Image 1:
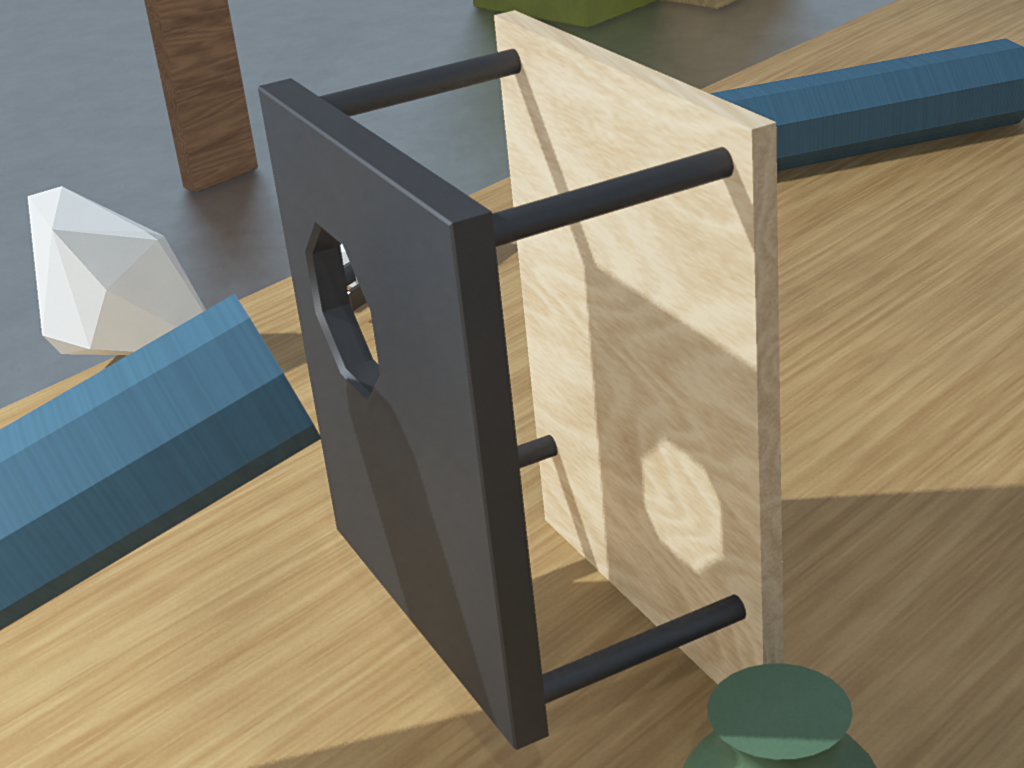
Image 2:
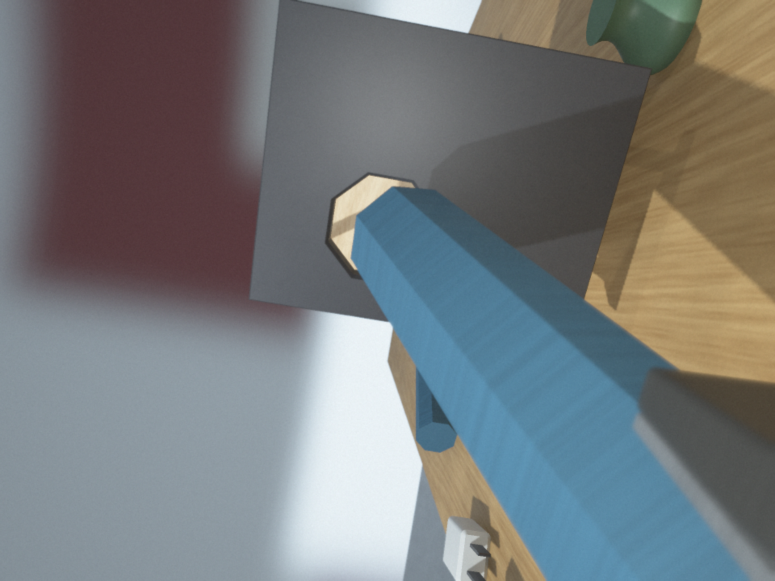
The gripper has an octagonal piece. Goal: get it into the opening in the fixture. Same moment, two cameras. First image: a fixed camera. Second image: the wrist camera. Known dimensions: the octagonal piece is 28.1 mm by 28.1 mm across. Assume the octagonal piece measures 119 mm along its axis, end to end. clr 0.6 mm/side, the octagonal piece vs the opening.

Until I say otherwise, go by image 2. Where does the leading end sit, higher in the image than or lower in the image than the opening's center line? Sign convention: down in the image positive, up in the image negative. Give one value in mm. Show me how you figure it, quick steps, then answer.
Leading end at (404, 240), opening at (381, 230)
Gap along the axis ≈ 13.7 mm
Pushed straight in, it lands at (403, 229)
Its miss has a component of 0.6 px up in the image
Scale that way ≈ 3.44 px/mm
Offset = 0.6 / 3.44 = 0.2 mm
Answer: -0.2
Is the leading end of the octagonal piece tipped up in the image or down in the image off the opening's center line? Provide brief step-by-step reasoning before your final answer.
Leading end at (404, 240)
50 mm back along its center line: (486, 329)
If it were straight, that would be at (411, 298)
The difference has a component of 35.5 px down in the image
At about 5.15 px/mm, that's 35.5 / 5.15 = 6.9 mm
Its rear end leans asin(6.9 / 50) = 8° that way, so its leading end points up in the image
Answer: up
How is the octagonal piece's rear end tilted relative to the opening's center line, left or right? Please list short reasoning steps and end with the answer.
Leading end at (404, 240)
50 mm back along its center line: (486, 329)
If it were straight, that would be at (411, 298)
The difference has a component of 77.4 px right
At about 5.47 px/mm, that's 77.4 / 5.47 = 14.1 mm
Its rear end leans asin(14.1 / 50) = 16° that way, so its leading end points left
Answer: right
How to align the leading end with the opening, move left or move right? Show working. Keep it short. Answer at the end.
Leading end at (404, 240), opening at (381, 230)
Gap along the axis ≈ 13.7 mm
Pushed straight in, it lands at (403, 229)
Its miss has a component of 22.0 px right
Scale that way ≈ 3.48 px/mm
Offset = 22.0 / 3.48 = 6.3 mm
Answer: left
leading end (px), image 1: (278, 366)
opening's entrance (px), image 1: (341, 311)
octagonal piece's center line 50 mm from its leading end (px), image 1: (30, 512)
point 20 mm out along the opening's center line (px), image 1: (237, 343)
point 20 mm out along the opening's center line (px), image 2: (380, 245)
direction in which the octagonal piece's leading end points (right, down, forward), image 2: [-0.28, -0.42, 0.86]
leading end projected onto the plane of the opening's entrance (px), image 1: (349, 344)
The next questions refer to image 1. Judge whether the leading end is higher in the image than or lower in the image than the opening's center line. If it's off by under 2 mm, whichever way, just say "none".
lower
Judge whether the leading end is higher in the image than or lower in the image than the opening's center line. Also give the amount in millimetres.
lower, 6.1 mm
